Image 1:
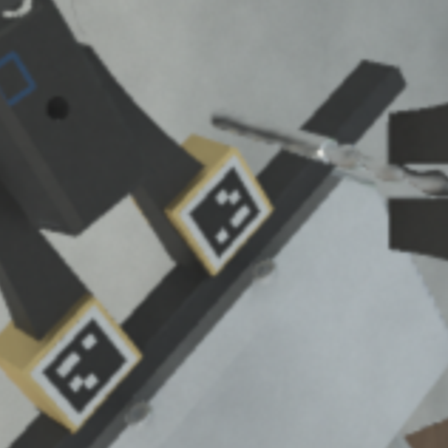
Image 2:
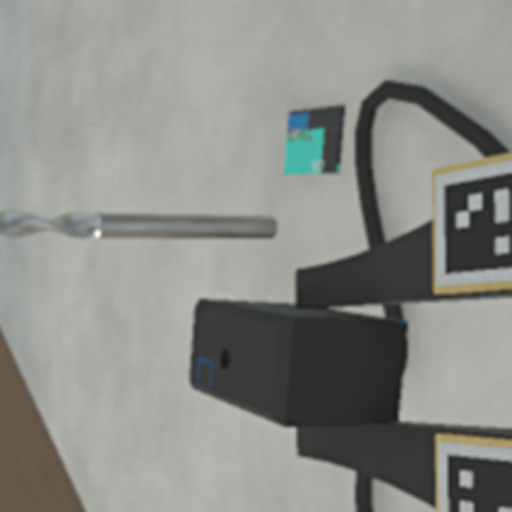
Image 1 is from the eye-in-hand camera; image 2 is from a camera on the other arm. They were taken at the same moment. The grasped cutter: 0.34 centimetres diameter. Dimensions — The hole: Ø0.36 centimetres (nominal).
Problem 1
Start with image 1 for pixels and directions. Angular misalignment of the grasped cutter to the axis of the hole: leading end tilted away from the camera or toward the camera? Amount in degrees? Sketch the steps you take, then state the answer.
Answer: Leading end at [218, 117]
30 mm back along its center line: [341, 154]
If it were straight, that would be at [343, 124]
The difference has a component of 1.4 px away from the camera
At about 5.64 px/mm, that's 1.4 / 5.64 = 0.2 mm
Its back end leans asin(0.2 / 30) = 0° that way
Answer: 0°

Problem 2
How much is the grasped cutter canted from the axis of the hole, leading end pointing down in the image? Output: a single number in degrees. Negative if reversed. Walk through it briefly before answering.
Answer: Leading end at [218, 117]
30 mm back along its center line: [341, 154]
If it were straight, that would be at [343, 124]
The difference has a component of 30.3 px down in the image
At about 7.38 px/mm, that's 30.3 / 7.38 = 4.1 mm
Its back end leans asin(4.1 / 30) = 8° that way, so its leading end points up in the image
Answer: -8

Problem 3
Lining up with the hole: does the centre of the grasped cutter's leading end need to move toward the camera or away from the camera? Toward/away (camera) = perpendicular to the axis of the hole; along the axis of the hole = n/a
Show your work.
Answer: Image 1: leading end at [218, 117], hole at [57, 108]
Image 2: leading end at [272, 227], hole at [224, 359]
Let g be the gap along the axis, d the offset away from image 1's camera, and s the offset downward in image 1
s ≈ 0.1 mm
In image 1 it looks 24.5 mm out along the axis: 0.44 g + 0.9 d = 24.5
In image 2 it looks -6.4 mm out along the axis: 0.9 g - 0.31 d - 0.32 s = -6.4
Solving: g = 2.0 mm, d = 26.3 mm
Answer: toward

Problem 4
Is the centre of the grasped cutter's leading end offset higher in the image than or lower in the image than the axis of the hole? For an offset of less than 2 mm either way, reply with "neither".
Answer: neither
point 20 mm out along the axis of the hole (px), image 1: [127, 112]
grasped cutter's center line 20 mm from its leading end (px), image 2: [147, 226]
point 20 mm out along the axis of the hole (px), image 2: [106, 356]
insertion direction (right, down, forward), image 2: [0.89, 0.03, 0.45]
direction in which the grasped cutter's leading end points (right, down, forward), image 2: [0.84, -0.06, 0.54]
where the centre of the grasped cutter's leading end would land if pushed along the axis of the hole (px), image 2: [284, 228]
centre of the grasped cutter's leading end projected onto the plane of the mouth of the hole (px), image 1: [211, 117]
